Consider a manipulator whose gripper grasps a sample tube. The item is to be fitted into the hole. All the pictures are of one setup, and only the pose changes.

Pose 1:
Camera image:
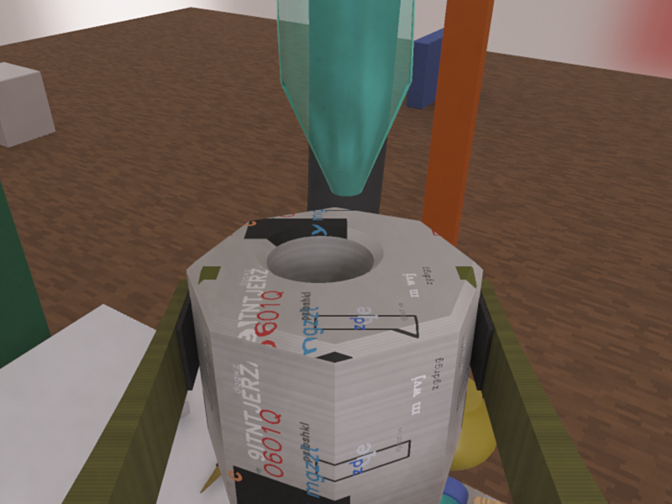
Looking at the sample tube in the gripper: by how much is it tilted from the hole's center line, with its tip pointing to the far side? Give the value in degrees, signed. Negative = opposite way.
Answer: 0
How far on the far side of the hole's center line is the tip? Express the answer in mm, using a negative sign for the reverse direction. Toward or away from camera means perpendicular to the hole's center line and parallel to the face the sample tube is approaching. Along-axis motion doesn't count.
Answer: -11.0
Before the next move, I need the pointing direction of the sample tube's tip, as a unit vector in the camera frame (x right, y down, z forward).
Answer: [0.02, 0.89, 0.46]

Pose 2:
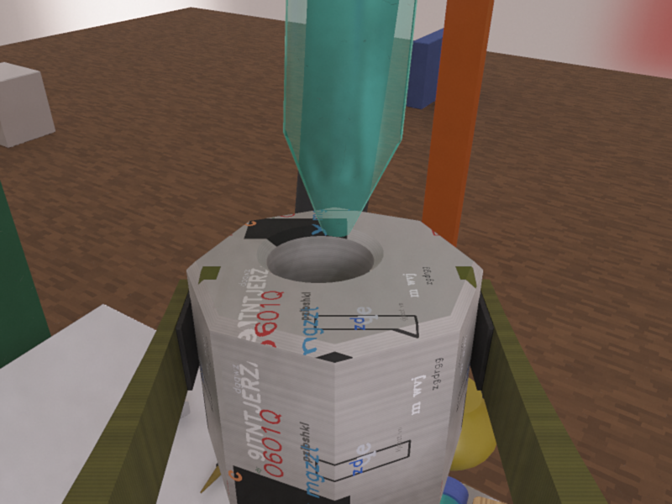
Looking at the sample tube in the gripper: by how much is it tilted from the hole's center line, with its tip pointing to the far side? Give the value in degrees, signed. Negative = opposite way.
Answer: -1
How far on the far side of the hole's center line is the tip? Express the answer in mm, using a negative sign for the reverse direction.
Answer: -5.6
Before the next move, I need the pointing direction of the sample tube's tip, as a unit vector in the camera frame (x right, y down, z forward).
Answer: [-0.06, 0.90, 0.44]

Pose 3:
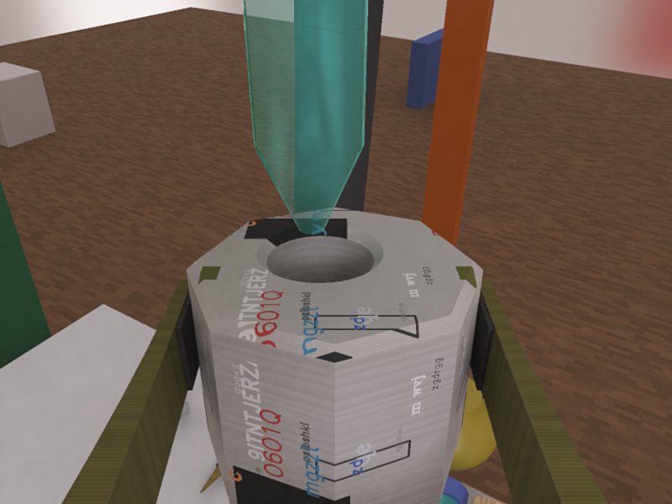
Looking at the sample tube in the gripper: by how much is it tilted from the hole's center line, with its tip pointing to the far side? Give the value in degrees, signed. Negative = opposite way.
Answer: 5
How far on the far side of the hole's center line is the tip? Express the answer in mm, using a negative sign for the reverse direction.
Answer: 4.8
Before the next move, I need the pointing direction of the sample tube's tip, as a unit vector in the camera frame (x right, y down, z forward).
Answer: [0.00, 0.84, 0.54]

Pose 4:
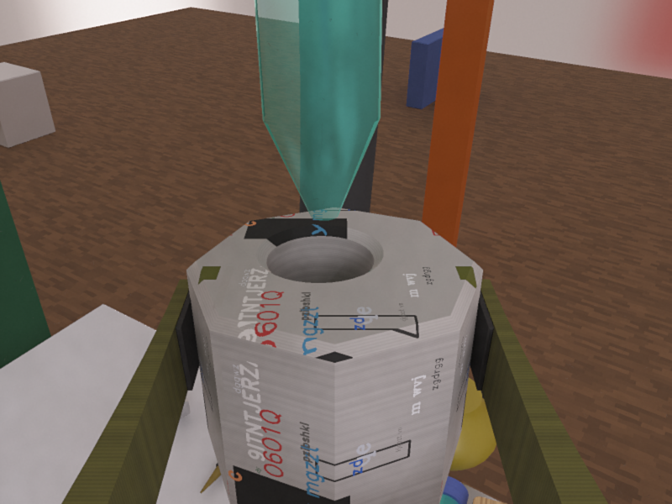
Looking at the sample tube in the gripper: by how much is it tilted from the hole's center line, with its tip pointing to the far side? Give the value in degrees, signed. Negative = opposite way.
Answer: -2
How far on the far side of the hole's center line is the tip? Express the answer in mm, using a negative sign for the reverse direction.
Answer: -3.3
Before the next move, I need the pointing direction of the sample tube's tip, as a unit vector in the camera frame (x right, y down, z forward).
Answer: [0.02, 0.91, 0.42]

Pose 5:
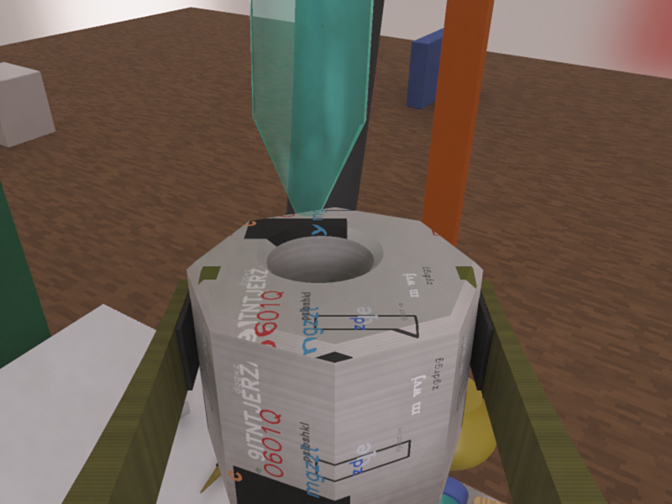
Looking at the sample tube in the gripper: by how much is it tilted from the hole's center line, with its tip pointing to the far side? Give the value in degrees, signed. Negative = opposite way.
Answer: -1
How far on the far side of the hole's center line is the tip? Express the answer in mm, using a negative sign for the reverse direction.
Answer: 1.4
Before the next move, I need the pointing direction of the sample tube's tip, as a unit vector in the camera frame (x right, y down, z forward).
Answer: [-0.04, 0.90, 0.44]

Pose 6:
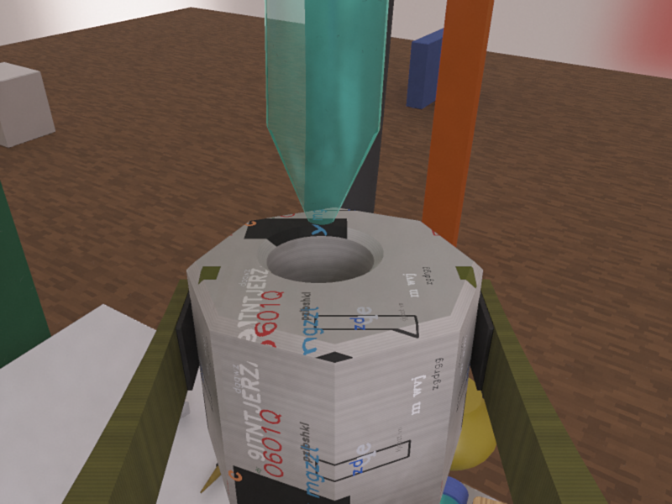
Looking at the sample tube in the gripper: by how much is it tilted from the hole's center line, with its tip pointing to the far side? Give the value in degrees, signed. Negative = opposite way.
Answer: -1
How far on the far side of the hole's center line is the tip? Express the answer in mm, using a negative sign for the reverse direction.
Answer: 0.5
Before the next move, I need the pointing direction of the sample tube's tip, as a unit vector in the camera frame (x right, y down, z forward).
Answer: [-0.03, 0.90, 0.44]

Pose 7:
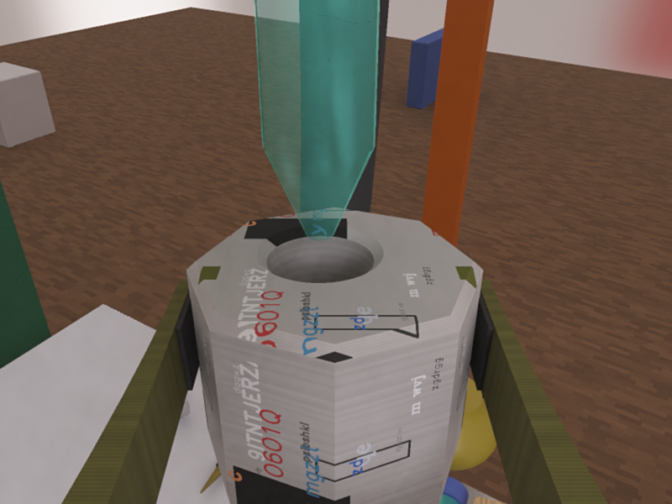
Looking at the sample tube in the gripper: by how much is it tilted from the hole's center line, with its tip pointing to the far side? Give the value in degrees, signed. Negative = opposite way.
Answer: 0
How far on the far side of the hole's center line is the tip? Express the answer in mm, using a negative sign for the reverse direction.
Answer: 0.0
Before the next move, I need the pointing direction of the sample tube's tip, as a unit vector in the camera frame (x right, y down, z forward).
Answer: [0.00, 0.89, 0.46]

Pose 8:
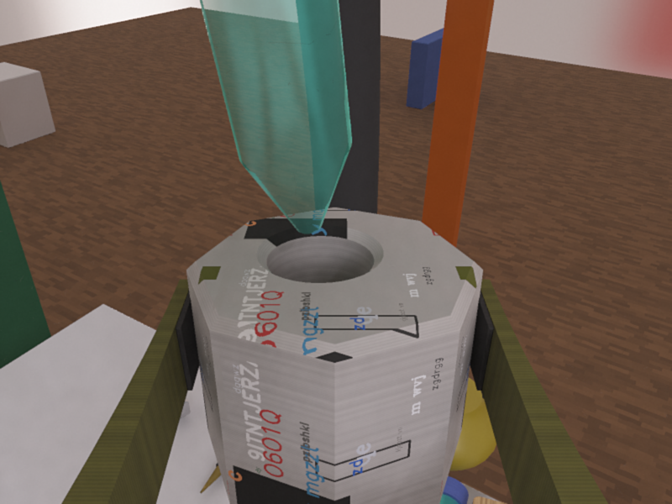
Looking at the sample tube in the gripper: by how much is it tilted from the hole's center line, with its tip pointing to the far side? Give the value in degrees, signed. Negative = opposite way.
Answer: 14
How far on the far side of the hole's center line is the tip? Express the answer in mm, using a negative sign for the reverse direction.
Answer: 2.9
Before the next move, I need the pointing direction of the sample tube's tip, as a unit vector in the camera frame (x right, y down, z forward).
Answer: [0.11, 0.75, 0.66]
